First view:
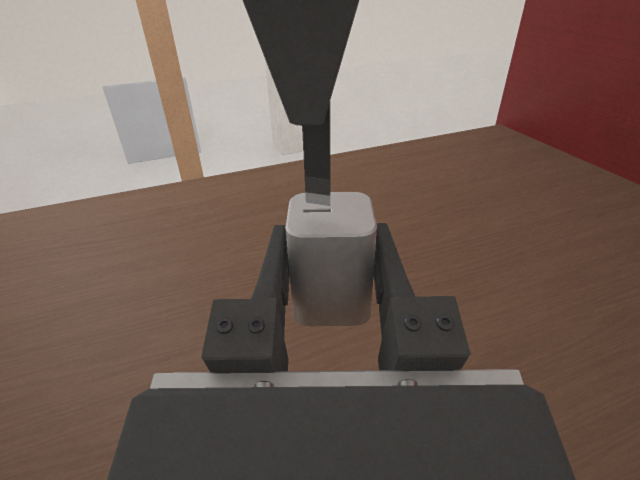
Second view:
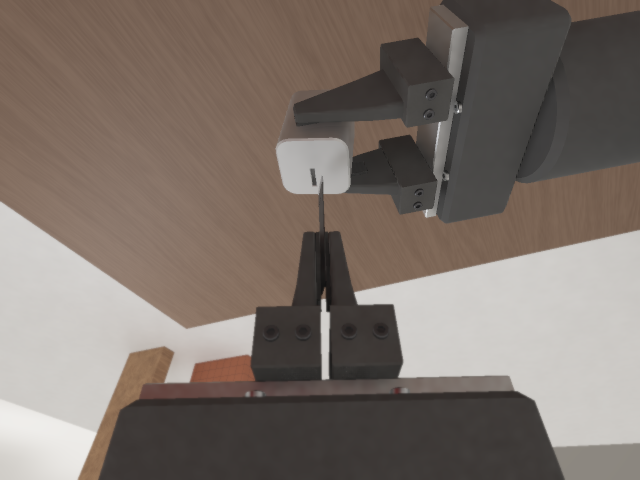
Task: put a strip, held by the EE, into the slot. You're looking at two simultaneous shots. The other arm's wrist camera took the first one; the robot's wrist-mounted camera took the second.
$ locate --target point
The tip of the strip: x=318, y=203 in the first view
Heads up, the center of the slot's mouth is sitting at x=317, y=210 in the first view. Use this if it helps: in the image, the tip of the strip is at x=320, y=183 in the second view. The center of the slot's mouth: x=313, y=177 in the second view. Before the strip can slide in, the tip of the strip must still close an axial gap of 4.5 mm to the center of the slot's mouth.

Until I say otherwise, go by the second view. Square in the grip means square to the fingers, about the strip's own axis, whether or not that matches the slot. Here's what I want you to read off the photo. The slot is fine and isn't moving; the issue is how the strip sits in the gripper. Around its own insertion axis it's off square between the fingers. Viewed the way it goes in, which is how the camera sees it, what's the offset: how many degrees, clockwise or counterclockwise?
10.4 degrees clockwise

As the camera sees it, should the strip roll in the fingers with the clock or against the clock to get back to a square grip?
against the clock

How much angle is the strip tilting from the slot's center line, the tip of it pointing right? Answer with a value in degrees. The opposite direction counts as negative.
-7.0

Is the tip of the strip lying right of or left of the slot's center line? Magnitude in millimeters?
Right, 3.4 mm

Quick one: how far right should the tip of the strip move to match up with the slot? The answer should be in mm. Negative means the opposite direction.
-3.4

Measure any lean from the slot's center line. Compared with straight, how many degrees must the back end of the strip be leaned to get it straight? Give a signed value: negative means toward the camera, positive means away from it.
+1.8°

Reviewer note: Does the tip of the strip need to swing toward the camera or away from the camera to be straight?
The tip needs to swing 1.8° toward the camera.

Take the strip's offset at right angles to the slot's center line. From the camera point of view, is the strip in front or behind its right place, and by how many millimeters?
In front, 1.3 mm

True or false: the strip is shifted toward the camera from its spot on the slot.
True

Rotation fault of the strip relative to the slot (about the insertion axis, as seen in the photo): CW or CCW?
CW

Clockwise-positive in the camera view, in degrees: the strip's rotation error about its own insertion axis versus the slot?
15.6°
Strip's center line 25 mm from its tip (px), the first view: x=316, y=131
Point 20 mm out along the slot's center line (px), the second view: x=307, y=210
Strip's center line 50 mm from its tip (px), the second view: x=323, y=280
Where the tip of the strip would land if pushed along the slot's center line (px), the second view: x=321, y=176
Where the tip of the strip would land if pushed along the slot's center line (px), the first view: x=318, y=215
